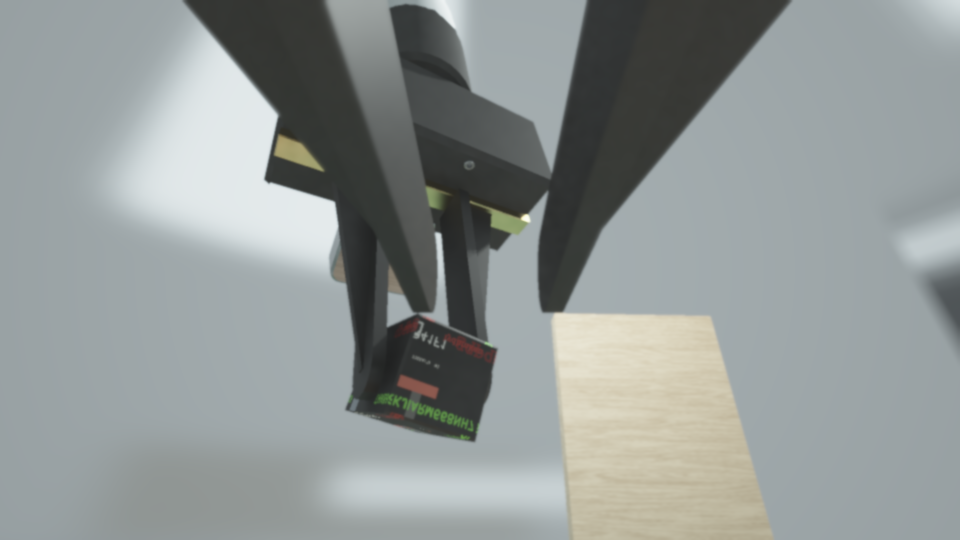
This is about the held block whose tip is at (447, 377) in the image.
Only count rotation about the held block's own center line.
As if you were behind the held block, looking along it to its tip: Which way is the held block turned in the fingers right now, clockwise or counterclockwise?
Counterclockwise
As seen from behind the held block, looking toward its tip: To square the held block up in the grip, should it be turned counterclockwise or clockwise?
Clockwise
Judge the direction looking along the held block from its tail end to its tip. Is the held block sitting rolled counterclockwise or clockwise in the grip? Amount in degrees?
Counterclockwise, 12°
